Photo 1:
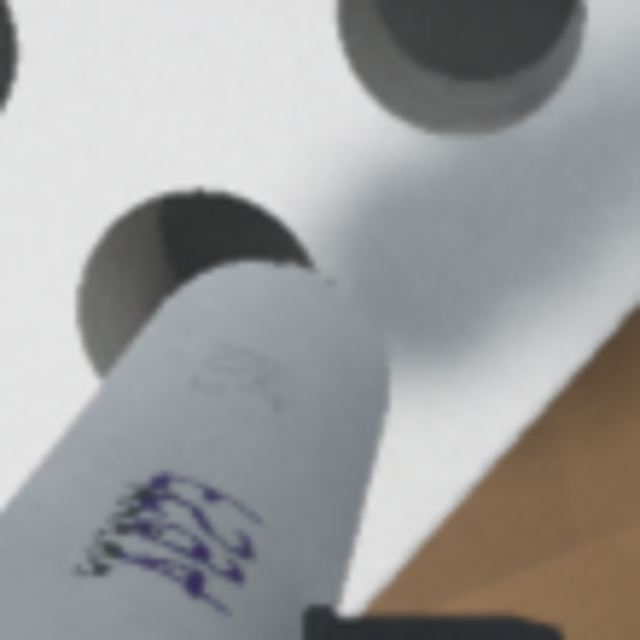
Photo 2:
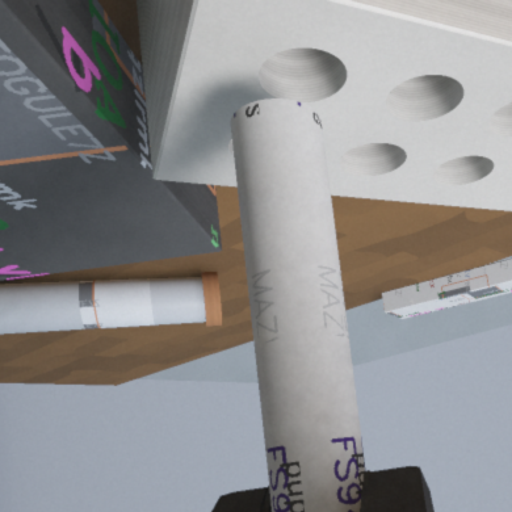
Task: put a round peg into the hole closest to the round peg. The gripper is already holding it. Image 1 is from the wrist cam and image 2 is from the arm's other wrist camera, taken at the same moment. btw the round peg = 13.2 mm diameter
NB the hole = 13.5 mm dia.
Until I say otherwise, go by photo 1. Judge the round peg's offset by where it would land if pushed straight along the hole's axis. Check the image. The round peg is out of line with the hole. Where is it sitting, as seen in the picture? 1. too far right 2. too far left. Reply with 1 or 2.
1
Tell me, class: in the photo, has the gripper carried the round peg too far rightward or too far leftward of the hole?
It has carried it too far rightward.
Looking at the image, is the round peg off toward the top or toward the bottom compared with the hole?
It's off toward the bottom of the image.
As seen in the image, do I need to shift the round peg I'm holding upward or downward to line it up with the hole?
upward
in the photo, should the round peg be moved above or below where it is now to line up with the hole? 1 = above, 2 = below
1
